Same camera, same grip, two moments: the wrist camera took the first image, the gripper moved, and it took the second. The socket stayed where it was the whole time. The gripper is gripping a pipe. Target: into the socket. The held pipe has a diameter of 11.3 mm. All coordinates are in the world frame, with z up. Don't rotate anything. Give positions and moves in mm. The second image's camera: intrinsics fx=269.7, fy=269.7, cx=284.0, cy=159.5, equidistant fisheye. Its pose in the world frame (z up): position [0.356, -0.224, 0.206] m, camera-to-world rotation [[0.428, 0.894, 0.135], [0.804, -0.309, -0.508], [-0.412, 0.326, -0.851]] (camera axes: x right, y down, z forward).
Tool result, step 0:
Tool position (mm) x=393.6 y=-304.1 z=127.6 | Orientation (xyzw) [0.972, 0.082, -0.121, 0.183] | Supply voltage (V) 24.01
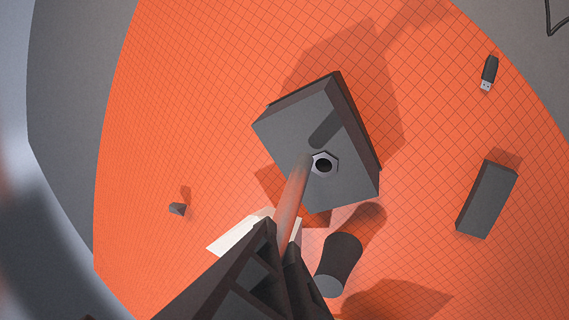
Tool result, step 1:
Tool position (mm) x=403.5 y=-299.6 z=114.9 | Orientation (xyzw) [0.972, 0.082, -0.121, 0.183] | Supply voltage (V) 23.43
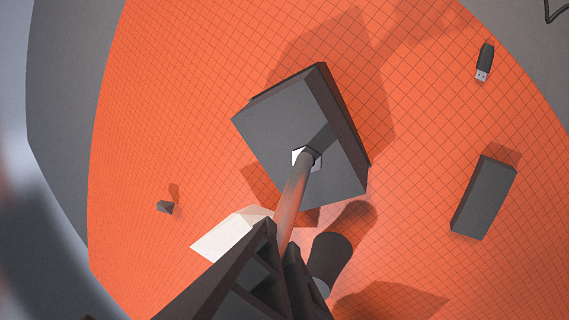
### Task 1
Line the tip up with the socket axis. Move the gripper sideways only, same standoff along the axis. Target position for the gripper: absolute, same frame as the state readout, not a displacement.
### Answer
x=404.7 y=-299.5 z=114.6

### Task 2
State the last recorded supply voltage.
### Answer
23.43 V
